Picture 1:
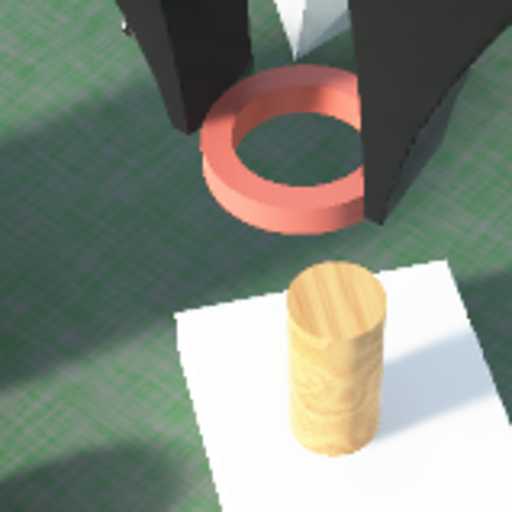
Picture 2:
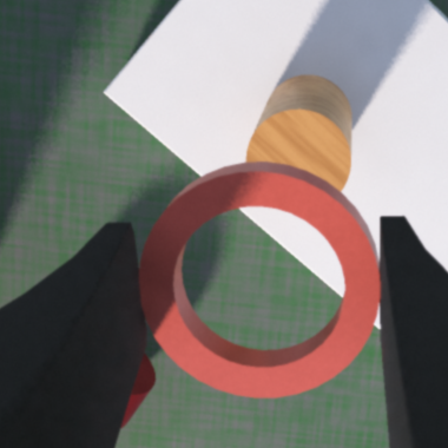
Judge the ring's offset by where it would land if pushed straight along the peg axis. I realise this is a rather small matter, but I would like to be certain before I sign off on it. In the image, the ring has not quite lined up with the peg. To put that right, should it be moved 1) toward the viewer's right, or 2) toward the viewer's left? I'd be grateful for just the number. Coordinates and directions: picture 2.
1
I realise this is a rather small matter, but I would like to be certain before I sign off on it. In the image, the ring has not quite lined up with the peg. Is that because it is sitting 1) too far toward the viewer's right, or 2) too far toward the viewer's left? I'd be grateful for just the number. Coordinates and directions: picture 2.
2
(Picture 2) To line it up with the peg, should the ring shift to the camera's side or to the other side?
the camera's side
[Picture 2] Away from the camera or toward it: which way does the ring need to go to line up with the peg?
toward
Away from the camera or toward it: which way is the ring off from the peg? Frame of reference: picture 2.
away
